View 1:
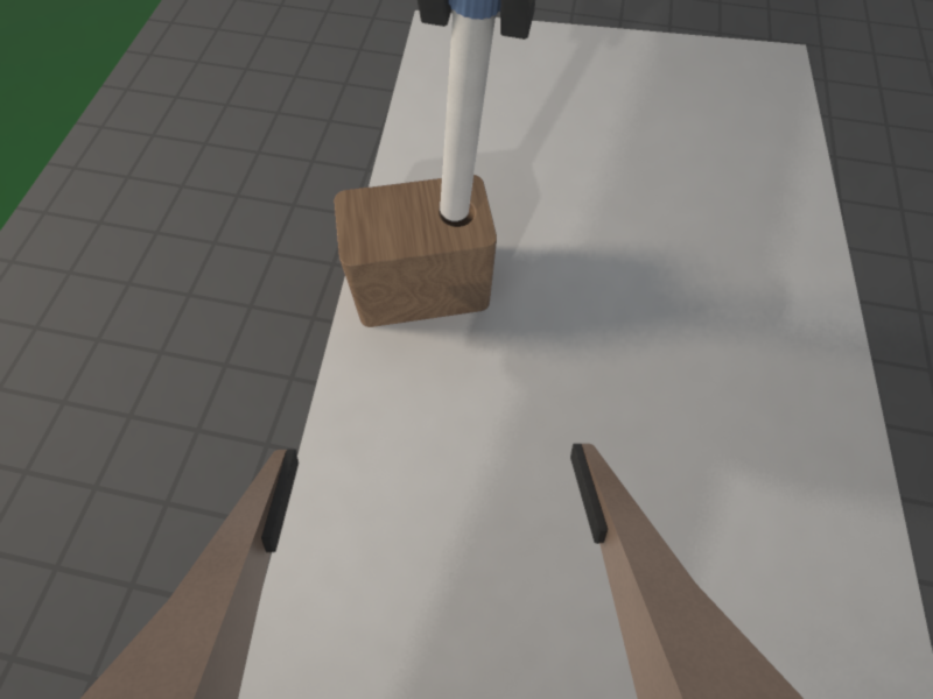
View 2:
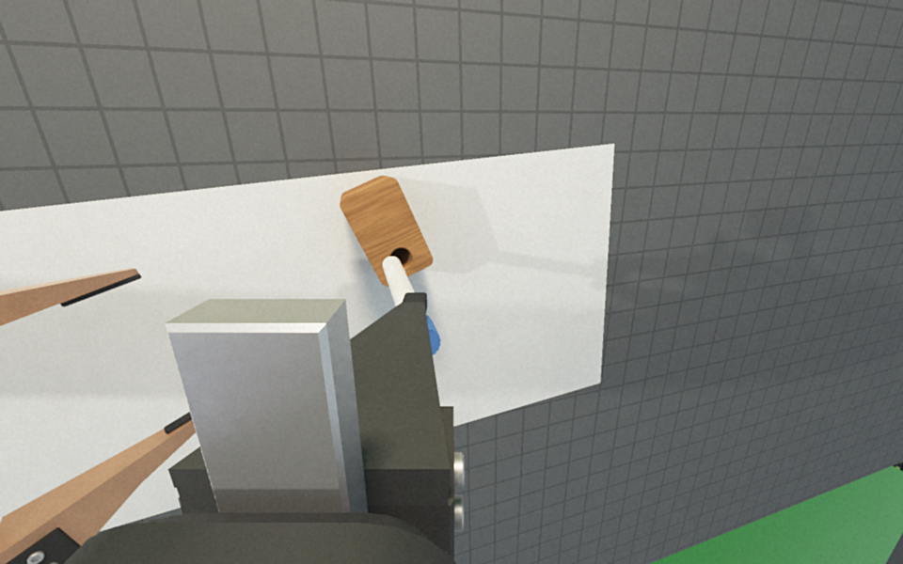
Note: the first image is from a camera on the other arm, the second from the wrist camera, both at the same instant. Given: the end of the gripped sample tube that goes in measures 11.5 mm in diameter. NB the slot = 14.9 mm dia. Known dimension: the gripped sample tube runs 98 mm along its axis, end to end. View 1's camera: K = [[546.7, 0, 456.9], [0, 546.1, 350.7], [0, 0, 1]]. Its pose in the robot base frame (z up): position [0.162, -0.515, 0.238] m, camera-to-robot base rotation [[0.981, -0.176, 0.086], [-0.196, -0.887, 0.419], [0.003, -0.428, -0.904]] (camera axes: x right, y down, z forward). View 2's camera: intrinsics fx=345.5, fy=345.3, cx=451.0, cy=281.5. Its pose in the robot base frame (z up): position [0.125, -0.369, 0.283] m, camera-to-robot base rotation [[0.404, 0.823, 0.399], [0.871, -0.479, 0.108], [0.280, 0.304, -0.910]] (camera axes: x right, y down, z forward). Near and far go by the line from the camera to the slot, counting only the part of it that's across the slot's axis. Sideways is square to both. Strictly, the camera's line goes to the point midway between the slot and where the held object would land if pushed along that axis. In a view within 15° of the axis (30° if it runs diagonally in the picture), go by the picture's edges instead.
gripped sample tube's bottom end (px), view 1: (454, 210)
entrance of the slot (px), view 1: (457, 212)
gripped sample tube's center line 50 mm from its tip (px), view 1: (464, 108)
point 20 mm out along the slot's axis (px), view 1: (457, 178)
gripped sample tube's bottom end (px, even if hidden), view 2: (391, 264)
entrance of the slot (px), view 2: (401, 258)
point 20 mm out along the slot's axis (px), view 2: (406, 266)
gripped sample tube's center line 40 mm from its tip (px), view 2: (400, 288)
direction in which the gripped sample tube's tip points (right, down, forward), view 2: [-0.28, -0.37, 0.89]
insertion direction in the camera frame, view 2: [-0.28, -0.30, 0.91]
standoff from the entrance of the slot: 10.7 mm
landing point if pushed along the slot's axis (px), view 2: (389, 260)
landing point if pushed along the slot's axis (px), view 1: (454, 227)
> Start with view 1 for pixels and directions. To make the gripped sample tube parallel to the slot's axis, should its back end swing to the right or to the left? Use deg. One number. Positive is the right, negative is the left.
-4
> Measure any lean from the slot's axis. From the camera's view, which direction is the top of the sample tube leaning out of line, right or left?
Right
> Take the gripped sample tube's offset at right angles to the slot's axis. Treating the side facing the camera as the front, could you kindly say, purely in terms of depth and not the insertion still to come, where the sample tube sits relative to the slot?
In front of it
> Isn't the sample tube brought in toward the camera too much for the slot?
Yes
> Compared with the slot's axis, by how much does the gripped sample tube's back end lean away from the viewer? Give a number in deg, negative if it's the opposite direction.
-1
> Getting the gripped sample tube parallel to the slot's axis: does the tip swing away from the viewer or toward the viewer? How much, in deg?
toward, 1 degree
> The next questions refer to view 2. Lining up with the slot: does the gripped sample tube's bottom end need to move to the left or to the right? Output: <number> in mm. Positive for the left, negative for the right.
-7.6
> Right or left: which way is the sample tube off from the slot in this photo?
It's off to the left.
